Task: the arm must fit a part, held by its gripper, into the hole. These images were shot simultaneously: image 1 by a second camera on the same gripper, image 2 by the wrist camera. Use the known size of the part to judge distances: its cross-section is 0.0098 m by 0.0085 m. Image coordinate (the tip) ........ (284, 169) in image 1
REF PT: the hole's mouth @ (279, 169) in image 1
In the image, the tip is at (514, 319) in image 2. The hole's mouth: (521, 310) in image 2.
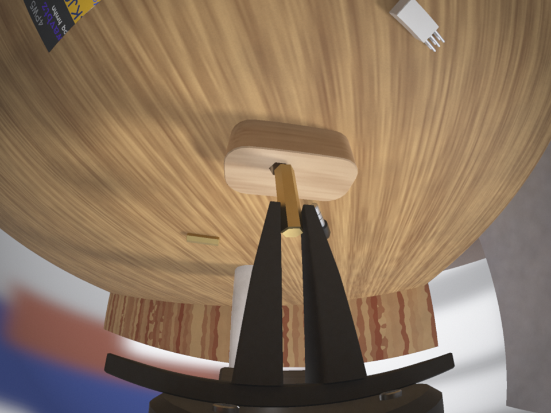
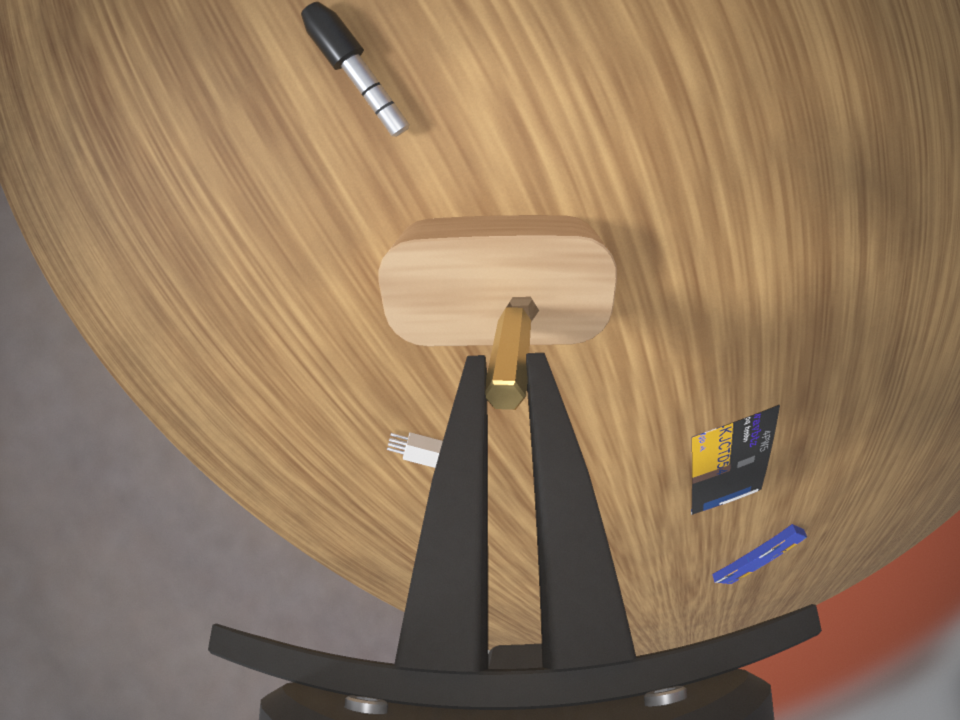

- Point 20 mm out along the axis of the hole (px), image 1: (279, 201)
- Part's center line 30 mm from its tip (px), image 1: (291, 223)
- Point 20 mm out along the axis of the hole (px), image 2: (524, 348)
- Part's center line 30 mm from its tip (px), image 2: (505, 384)
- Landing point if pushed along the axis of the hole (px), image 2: (514, 316)
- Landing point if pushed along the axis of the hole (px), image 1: (284, 167)

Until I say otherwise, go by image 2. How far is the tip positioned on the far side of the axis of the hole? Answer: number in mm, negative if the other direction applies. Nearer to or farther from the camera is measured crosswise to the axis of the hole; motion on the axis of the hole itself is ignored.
2

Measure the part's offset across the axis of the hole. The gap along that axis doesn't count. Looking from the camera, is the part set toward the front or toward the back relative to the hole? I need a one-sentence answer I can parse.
It is set toward the back.

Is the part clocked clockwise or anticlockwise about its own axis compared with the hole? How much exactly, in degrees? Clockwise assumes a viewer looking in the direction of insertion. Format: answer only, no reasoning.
Anticlockwise, 1°

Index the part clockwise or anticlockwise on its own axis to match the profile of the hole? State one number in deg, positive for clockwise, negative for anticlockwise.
1

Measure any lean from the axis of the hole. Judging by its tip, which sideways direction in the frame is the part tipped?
Right

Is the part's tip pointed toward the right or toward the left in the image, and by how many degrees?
Toward the right, 5°
